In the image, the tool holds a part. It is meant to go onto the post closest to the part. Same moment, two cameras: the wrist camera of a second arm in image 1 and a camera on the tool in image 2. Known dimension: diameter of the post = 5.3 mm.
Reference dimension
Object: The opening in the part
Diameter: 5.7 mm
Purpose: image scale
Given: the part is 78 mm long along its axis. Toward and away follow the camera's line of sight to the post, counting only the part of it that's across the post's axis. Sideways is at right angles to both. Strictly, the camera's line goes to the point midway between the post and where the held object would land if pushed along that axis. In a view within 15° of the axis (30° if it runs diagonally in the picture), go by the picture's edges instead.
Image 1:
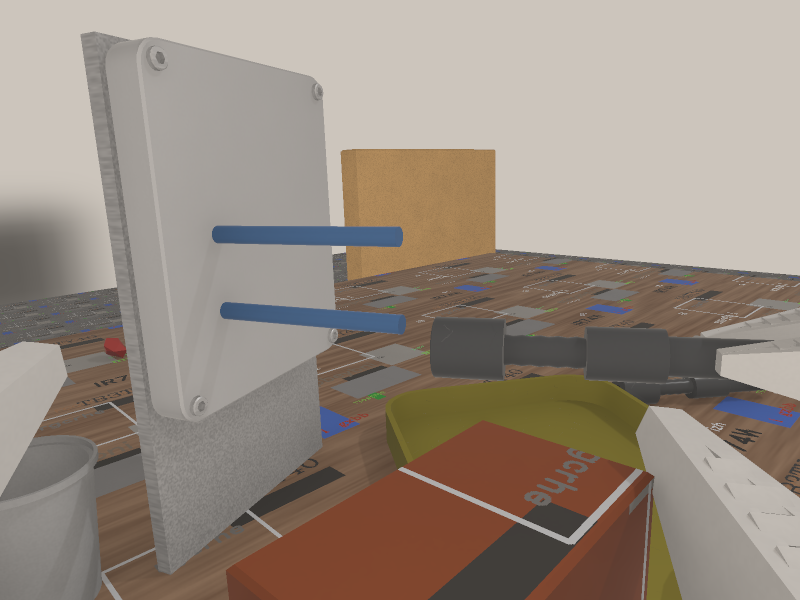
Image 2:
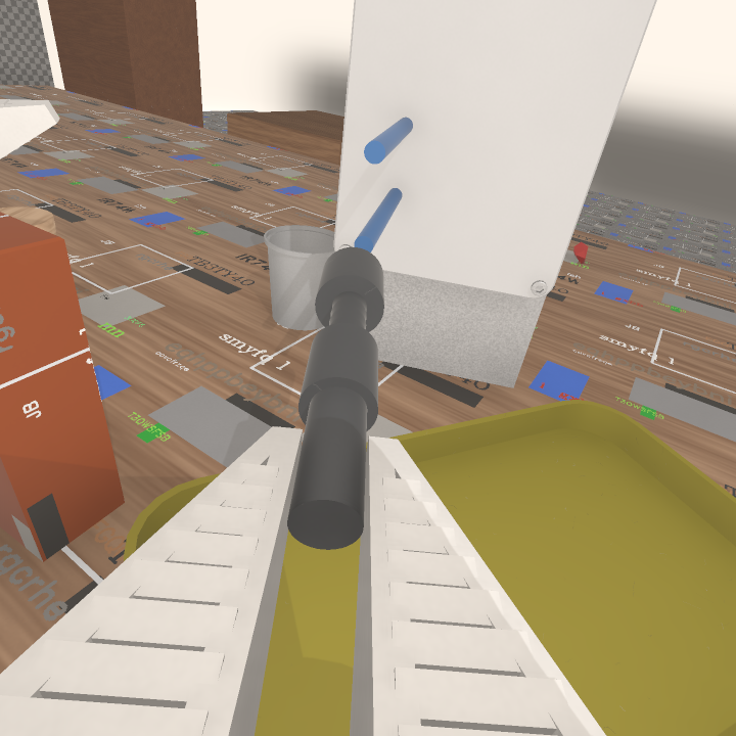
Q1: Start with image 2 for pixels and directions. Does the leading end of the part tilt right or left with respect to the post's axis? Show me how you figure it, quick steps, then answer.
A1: Leading end at (353, 276)
50 mm back along its center line: (340, 390)
If it were straight, that would be at (291, 381)
The difference has a component of 46.3 px right
At about 5.76 px/mm, that's 46.3 / 5.76 = 8.0 mm
Its back end leans asin(8.0 / 50) = 9° that way, so its leading end points left
Answer: left
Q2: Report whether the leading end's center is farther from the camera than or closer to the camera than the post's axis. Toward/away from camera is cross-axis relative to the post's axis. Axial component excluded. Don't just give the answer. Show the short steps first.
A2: Image 2: leading end at (353, 276), post at (363, 245)
Image 1: leading end at (435, 346), post at (402, 324)
Let g be the gap along the axis, d the offset away from image 2's camera, and s the offset to the right in image 2
s ≈ 1.8 mm
In image 2 it looks 8.0 mm out along the axis: 0.36 g + 0.93 d - 0.02 s = 8.0
In image 1 it looks 9.1 mm out along the axis: 0.92 g - 0.05 d + 0.39 s = 9.1
Solving: g = 9.4 mm, d = 5.0 mm
Answer: farther
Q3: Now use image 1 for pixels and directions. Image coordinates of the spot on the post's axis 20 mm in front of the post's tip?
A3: (474, 330)
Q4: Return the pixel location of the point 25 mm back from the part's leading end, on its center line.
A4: (533, 350)
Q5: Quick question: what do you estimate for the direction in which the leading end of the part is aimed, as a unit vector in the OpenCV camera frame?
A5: [-0.97, -0.02, 0.24]
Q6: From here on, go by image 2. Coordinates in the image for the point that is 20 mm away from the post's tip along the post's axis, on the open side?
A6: (346, 272)
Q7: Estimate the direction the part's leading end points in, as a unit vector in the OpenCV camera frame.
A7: [0.02, -0.55, 0.83]
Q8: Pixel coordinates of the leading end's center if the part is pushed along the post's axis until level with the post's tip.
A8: (360, 263)
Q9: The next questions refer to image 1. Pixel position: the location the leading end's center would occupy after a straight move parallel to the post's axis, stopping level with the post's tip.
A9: (402, 343)
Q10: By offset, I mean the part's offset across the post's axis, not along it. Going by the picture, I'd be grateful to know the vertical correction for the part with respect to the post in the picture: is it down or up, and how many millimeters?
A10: Up, 5.1 mm
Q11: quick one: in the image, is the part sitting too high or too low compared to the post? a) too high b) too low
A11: b
